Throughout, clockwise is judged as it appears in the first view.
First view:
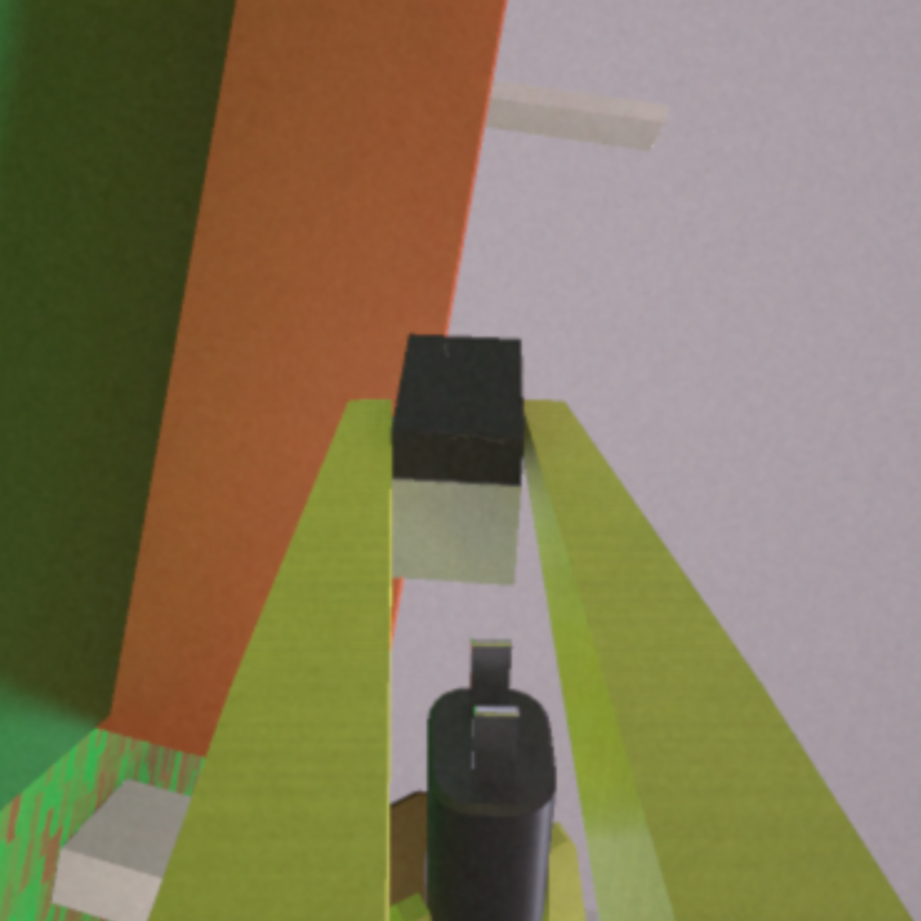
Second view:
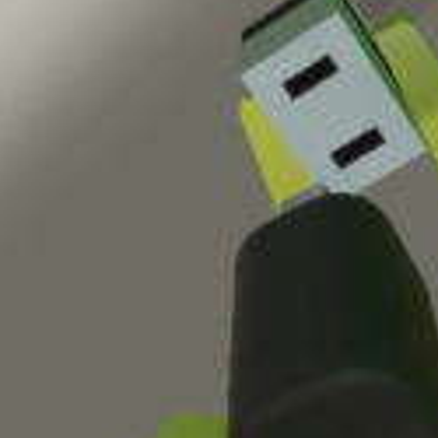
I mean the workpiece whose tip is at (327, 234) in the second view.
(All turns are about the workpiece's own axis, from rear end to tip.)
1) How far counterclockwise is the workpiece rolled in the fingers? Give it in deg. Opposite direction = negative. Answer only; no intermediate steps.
-29
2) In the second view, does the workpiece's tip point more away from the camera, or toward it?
away
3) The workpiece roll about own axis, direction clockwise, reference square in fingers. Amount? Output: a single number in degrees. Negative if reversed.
29
